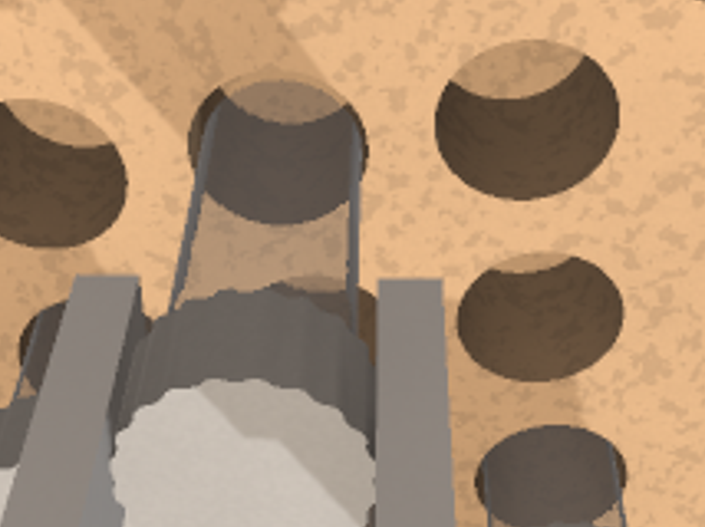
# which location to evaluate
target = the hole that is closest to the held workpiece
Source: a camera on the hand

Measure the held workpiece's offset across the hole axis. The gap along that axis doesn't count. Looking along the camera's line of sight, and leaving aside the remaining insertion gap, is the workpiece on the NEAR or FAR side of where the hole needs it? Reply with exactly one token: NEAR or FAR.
NEAR
